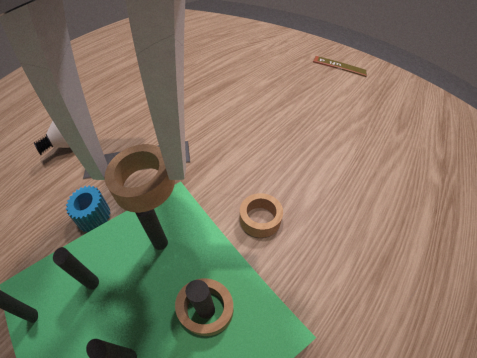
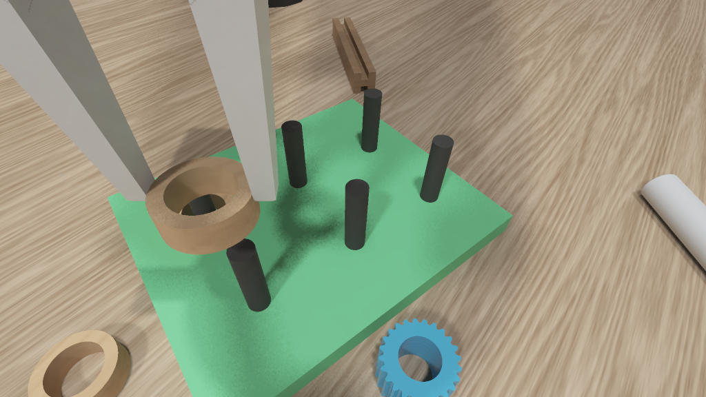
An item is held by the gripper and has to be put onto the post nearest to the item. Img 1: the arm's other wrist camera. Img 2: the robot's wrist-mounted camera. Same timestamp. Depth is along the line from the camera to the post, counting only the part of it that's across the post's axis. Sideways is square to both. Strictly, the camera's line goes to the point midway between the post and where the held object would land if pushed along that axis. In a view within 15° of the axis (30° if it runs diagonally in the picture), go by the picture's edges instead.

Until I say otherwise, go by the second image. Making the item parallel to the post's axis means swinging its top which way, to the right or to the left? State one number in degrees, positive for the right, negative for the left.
-2

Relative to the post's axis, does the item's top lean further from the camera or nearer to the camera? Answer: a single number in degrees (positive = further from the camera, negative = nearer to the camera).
+1

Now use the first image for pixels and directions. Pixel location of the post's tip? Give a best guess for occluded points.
(143, 208)

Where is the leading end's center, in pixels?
(143, 185)

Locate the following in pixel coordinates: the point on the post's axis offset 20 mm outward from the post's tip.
(129, 177)

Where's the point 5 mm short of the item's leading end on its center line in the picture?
(140, 176)

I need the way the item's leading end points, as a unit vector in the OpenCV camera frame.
[0.00, 0.63, 0.78]

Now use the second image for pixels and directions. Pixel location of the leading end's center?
(211, 216)

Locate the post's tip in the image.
(241, 250)

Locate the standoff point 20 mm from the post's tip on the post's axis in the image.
(224, 204)

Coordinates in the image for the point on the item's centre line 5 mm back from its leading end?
(206, 202)

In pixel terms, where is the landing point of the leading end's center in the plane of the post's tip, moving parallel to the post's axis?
(225, 250)

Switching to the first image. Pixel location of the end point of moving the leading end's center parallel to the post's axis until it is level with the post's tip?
(153, 208)
